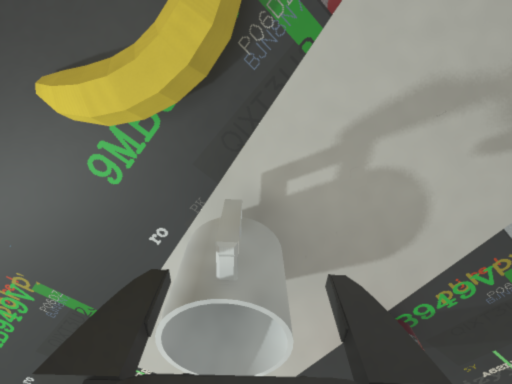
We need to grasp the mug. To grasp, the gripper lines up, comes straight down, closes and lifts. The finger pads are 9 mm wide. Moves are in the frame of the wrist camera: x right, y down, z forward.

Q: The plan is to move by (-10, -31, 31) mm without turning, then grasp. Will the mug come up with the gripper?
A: Yes.
